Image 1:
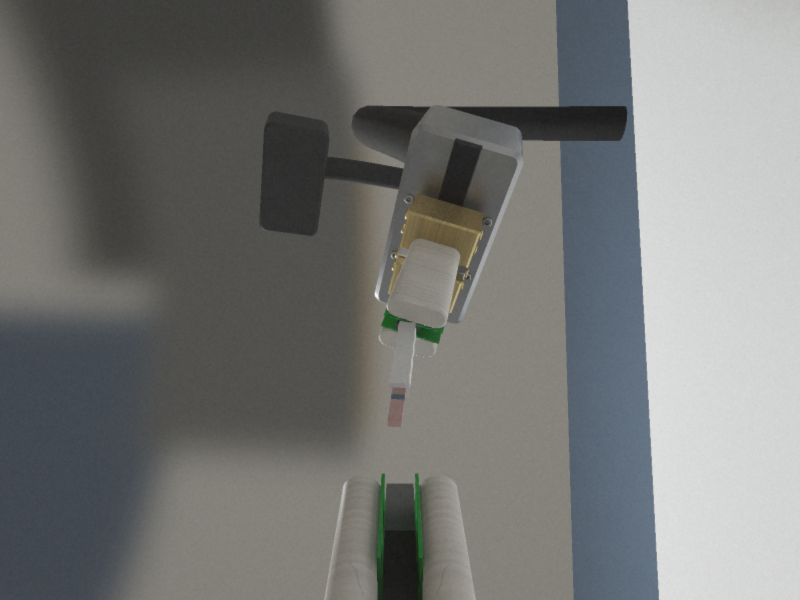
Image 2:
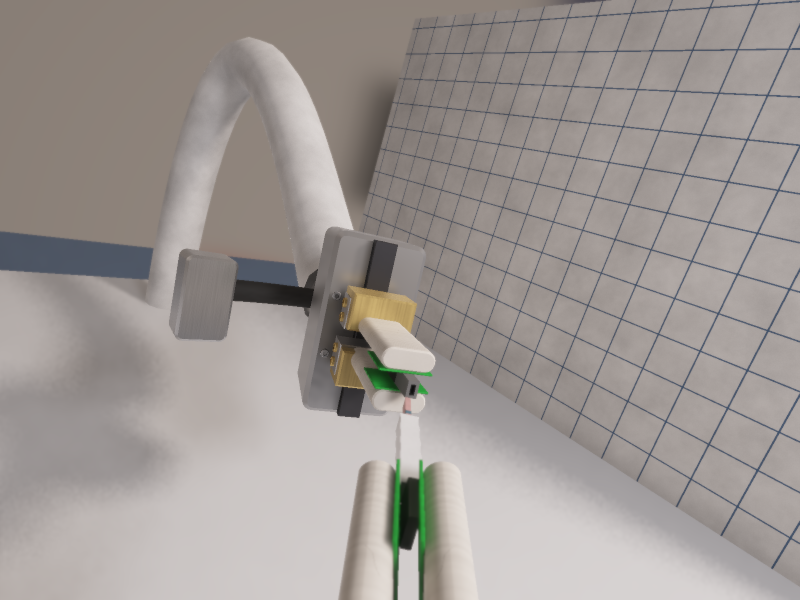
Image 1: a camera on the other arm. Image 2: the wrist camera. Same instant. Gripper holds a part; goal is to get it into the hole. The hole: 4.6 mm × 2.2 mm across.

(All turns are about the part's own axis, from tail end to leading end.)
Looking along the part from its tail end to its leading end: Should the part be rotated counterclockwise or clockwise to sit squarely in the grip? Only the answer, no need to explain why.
Counterclockwise
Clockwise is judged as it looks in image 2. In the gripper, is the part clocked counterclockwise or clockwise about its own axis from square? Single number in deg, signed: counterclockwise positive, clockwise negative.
-14
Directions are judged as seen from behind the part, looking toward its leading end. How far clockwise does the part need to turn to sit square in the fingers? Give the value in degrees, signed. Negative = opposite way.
-14
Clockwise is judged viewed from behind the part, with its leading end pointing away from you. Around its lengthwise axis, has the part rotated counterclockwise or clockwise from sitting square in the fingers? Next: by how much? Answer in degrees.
Clockwise, 14°
